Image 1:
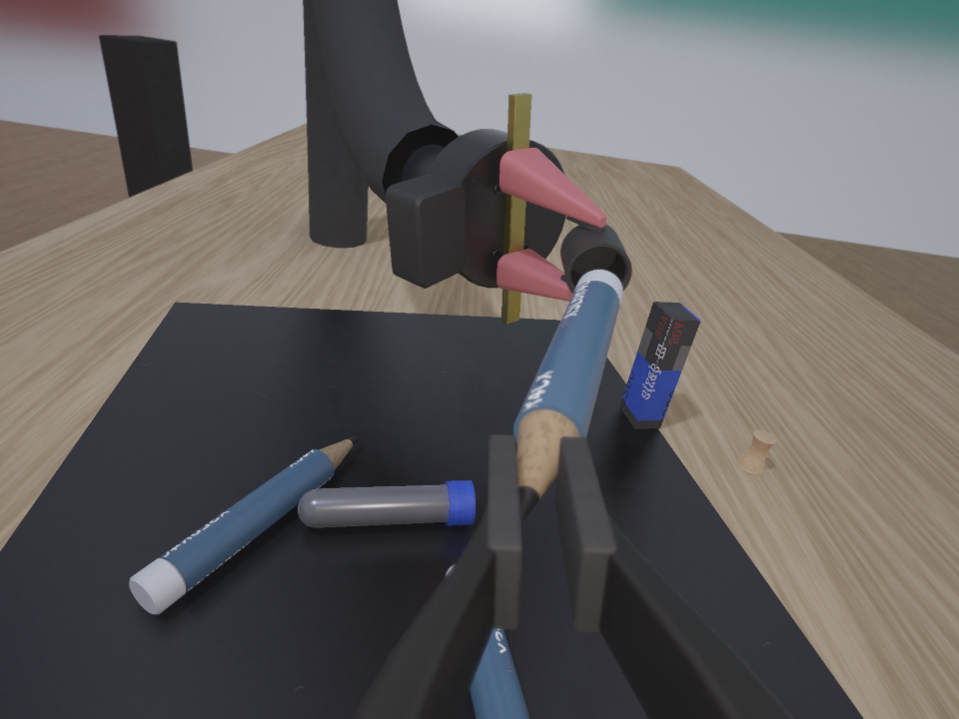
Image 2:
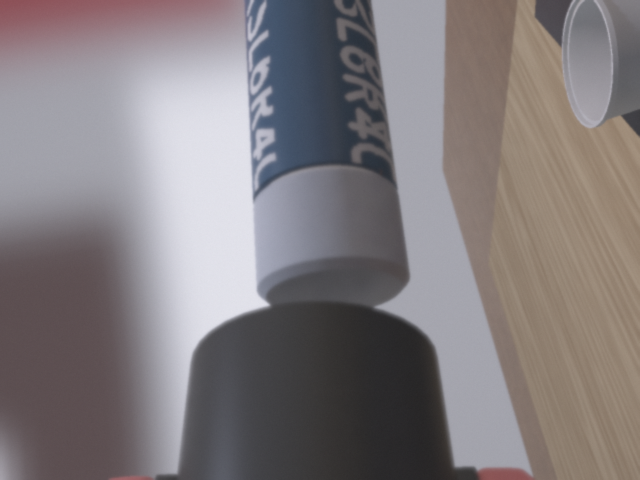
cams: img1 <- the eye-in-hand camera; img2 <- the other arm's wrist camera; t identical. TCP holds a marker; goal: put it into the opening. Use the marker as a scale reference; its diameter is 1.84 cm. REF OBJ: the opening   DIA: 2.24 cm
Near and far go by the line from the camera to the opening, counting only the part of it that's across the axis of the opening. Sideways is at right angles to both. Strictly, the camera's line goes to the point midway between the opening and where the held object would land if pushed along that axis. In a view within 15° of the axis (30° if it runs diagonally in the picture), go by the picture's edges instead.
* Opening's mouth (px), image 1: (598, 274)
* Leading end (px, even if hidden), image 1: (599, 290)
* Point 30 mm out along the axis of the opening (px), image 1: (611, 309)
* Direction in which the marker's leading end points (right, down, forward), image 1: [0.31, -0.48, 0.82]
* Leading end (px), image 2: (334, 293)
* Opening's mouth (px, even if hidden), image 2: (314, 371)
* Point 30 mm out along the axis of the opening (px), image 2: (311, 180)
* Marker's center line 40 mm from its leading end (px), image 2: (310, 29)
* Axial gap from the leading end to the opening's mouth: 9.9 mm
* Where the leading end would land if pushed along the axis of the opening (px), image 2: (337, 367)
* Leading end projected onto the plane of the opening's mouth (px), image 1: (596, 279)
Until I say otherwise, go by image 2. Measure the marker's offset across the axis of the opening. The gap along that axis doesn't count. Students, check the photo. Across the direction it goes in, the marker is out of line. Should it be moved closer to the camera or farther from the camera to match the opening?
Farther
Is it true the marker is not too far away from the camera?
Yes
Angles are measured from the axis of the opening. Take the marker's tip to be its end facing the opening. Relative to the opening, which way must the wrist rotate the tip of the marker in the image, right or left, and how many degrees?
Left, 3 degrees
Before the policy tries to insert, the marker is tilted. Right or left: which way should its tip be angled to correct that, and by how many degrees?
Left, 3 degrees
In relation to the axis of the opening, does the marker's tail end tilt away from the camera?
No
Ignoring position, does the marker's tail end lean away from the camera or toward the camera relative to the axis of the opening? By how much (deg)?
Toward, 17°
